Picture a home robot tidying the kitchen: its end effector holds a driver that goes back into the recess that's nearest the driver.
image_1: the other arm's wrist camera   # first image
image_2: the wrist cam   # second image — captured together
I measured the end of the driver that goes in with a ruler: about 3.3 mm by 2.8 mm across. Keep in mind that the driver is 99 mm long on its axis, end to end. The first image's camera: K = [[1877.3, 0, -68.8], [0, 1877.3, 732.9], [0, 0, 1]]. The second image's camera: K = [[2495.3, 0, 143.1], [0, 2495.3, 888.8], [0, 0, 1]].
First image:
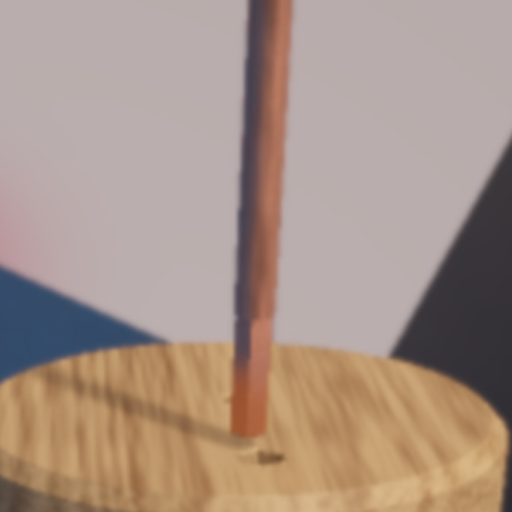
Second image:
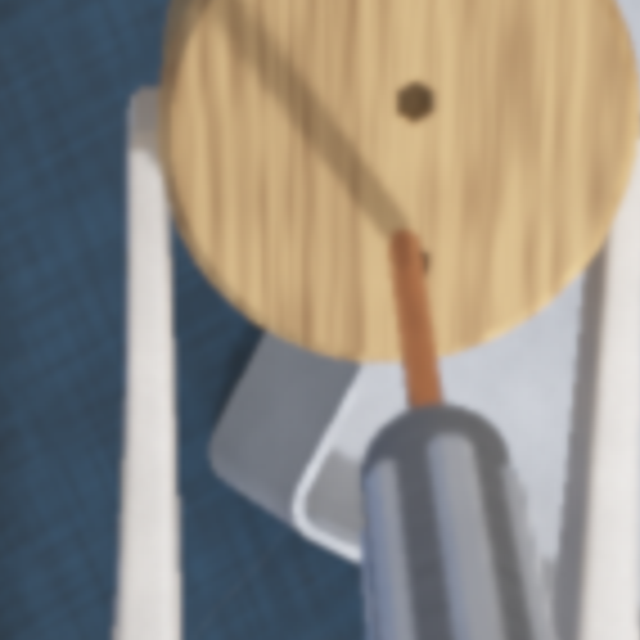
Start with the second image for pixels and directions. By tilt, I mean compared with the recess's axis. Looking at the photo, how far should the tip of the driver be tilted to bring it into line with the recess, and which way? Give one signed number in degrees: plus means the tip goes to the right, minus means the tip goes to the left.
-2°
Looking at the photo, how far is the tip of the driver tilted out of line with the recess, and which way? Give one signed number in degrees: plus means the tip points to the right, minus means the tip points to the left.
2°
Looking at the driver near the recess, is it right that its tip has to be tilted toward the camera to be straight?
No
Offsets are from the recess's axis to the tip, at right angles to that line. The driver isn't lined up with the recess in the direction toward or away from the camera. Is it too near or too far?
Too near
